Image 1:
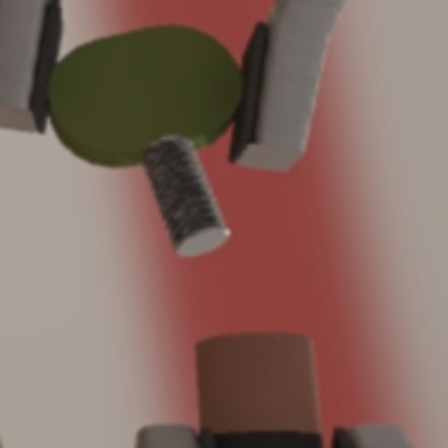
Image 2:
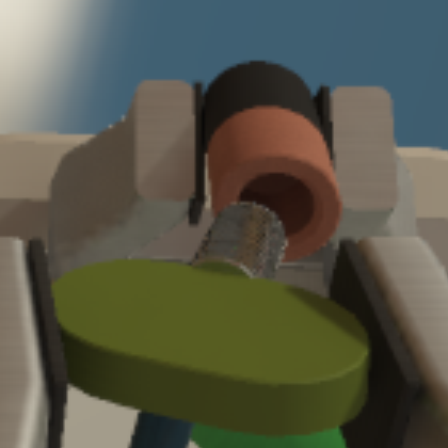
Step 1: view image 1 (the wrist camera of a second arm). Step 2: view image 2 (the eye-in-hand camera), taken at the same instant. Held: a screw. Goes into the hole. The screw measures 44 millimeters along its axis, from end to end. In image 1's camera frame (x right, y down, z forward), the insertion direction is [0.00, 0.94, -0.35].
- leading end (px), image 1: [202, 243]
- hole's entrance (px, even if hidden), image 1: [253, 342]
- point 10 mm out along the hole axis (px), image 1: [247, 280]
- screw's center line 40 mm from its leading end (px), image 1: [128, 56]
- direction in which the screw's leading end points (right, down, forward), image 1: [0.26, 0.84, -0.48]
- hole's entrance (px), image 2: [276, 209]
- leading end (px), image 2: [249, 236]
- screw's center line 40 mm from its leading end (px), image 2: [183, 375]
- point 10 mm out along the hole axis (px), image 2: [284, 248]
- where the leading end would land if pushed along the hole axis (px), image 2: [238, 167]
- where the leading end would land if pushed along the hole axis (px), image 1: [209, 349]
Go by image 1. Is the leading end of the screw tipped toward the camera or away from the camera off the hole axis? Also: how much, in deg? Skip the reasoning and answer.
toward, 6.4 degrees
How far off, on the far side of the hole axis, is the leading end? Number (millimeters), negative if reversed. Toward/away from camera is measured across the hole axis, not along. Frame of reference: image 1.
5
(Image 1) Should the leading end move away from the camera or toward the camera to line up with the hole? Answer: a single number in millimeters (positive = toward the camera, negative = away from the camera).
5
